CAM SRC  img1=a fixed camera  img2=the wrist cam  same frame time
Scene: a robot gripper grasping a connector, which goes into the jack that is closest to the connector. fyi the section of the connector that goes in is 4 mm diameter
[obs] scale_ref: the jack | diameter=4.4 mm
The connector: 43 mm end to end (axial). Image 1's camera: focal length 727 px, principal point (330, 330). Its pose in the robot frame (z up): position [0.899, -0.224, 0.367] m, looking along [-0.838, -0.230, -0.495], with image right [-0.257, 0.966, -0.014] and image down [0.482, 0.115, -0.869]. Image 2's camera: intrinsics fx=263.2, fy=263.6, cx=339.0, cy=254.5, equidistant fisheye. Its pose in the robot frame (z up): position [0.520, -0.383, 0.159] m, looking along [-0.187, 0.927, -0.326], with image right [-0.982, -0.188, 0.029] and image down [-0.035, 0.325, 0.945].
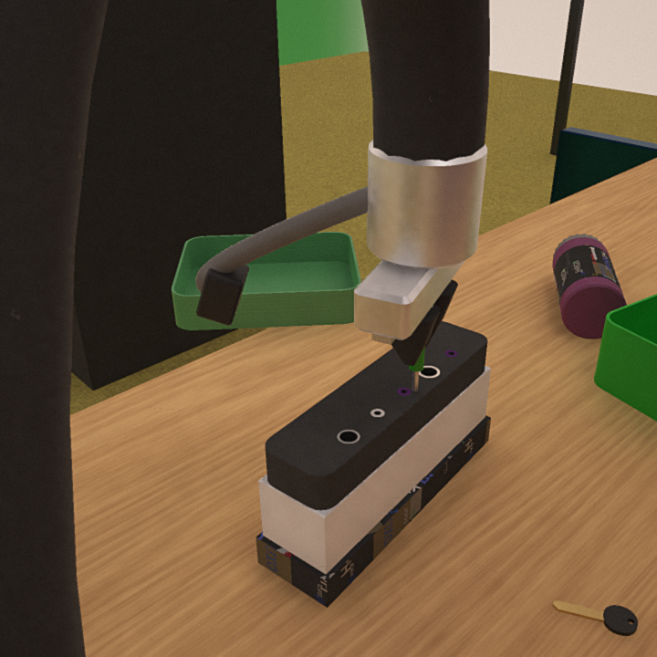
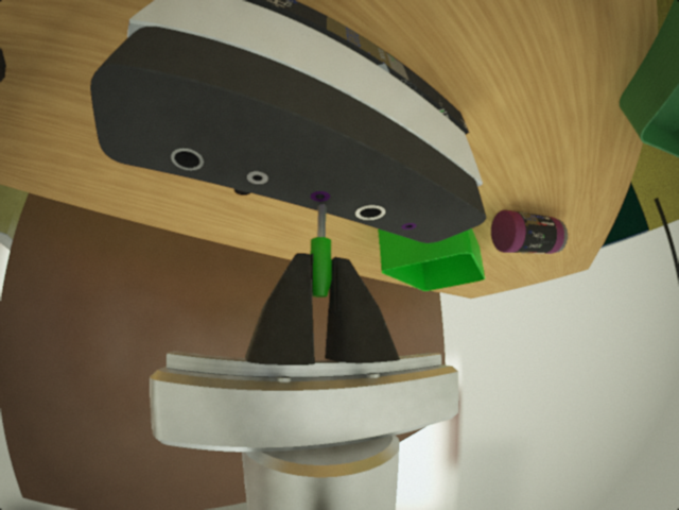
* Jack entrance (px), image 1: (404, 391)
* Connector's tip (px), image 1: (414, 390)
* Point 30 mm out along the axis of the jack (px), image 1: (405, 352)
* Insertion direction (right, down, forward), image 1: [0.01, 0.87, 0.50]
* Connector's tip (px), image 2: (322, 205)
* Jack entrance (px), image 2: (320, 196)
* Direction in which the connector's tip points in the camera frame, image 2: [0.00, -0.95, 0.32]
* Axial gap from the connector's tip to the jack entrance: 1 mm
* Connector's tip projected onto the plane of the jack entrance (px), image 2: (322, 203)
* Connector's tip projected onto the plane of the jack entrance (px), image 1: (414, 391)

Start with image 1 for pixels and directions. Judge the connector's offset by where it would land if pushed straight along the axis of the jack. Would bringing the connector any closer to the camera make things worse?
No

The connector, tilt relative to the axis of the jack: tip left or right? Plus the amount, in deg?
Left, 1°

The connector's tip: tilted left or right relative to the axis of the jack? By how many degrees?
Left, 1°

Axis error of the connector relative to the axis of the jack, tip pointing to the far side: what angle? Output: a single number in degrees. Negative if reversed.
+2

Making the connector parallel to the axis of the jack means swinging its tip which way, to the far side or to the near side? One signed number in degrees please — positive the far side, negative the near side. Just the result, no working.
-2
